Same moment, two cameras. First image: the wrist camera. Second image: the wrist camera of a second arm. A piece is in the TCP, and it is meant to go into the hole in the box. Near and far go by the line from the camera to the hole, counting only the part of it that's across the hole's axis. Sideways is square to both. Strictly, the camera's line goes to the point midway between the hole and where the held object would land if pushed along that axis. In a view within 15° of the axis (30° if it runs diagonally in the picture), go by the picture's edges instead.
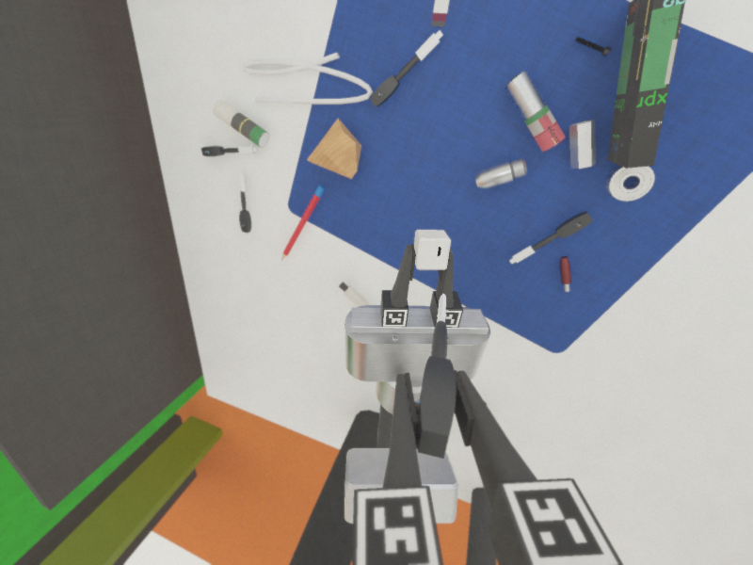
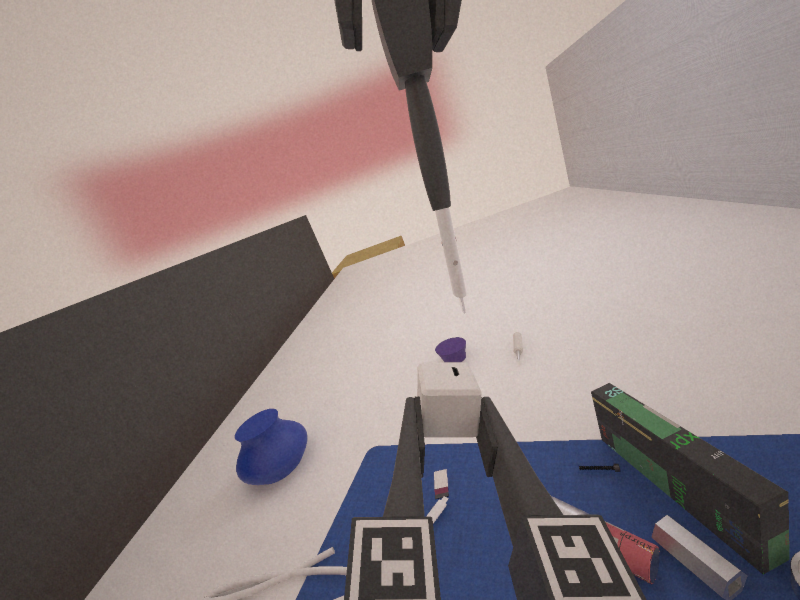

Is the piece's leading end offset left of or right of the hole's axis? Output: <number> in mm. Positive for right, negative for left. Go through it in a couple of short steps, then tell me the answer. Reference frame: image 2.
Tip at (463, 311), hole at (455, 371)
Gap along the axis ≈ 26.1 mm
Pushed straight in, it lands at (458, 397)
Its miss has a component of 4.2 px right
Scale that way ≈ 3.33 px/mm
Offset = 4.2 / 3.33 = 1.3 mm
Final answer: +1.3
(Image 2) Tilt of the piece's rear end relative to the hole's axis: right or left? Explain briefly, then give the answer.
Tip at (463, 311)
50 mm back along its center line: (420, 107)
If it were straight, that would be at (476, 98)
The difference has a component of 55.4 px left
At about 4.52 px/mm, that's 55.4 / 4.52 = 12.3 mm
Its rear end leans asin(12.3 / 50) = 14° that way, so its tip points right
Final answer: Left
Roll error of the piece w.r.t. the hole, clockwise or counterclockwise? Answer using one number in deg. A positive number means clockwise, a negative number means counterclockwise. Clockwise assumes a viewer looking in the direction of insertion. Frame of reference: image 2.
+1
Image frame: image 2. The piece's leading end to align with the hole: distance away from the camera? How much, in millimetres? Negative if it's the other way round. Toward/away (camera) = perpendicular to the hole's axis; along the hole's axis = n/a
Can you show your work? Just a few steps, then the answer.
Image 2: tip at (463, 311), hole at (455, 371)
Image 1: tip at (442, 297), hole at (439, 251)
Let g be the gap along the axis, d the offset away from image 2's camera, and s the offset to the right in image 2
s ≈ 1.3 mm
In image 2 it looks 15.8 mm out along the axis: 0.88 g + 0.48 d = 15.8
In image 1 it looks 21.4 mm out along the axis: 0.43 g - 0.64 d + 0.64 s = 21.4
Solving: g = 26.0 mm, d = -14.7 mm
Final answer: +14.7
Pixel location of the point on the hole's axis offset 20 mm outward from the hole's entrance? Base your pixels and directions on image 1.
(447, 266)
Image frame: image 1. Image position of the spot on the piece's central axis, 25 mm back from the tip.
(441, 323)
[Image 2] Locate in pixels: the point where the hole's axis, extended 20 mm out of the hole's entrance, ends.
(458, 313)
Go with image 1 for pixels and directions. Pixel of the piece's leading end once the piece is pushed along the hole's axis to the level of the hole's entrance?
(433, 274)
